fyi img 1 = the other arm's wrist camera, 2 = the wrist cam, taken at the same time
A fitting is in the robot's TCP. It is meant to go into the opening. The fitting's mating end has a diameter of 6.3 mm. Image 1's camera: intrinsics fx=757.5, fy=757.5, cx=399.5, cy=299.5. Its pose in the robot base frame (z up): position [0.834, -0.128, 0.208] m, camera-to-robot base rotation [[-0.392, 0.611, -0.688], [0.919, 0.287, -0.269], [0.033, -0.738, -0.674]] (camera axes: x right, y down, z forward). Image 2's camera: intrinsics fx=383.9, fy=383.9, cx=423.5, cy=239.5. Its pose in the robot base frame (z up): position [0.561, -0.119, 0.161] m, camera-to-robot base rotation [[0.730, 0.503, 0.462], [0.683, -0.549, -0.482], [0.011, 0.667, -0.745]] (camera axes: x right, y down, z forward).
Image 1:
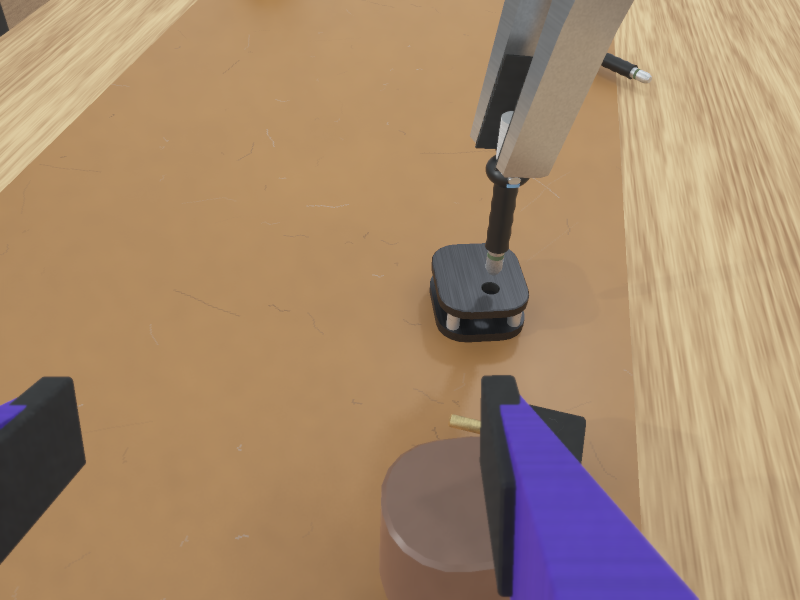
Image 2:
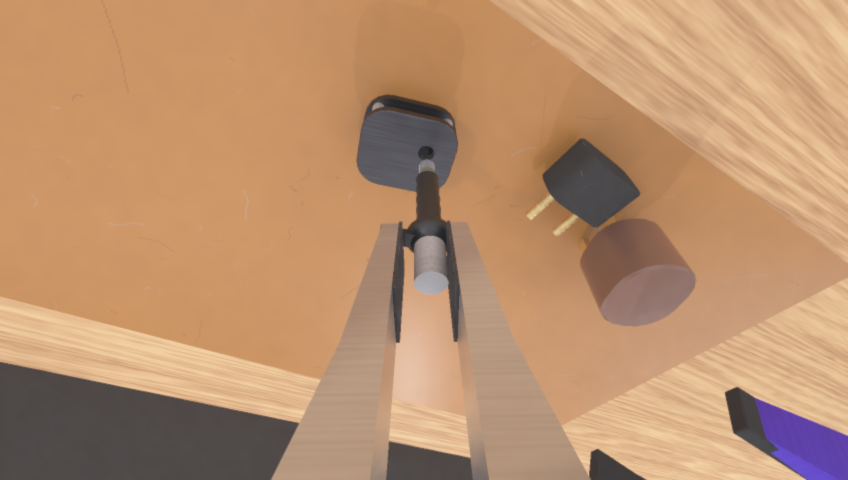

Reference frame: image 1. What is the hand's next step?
It's lined up and straight, so push it straight in.
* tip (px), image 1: (493,272)
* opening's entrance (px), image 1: (490,288)
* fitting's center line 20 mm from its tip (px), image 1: (499,229)
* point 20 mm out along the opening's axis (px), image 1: (496,247)
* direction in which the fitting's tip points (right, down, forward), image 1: [-0.03, 0.74, 0.68]
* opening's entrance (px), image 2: (426,153)
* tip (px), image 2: (426,163)
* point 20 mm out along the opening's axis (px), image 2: (427,179)
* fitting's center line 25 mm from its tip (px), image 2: (428,200)
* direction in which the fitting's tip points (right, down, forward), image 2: [-0.01, -0.67, 0.74]
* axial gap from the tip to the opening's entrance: 8.2 mm
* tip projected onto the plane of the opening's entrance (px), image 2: (426,153)
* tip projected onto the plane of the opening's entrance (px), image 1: (490,288)
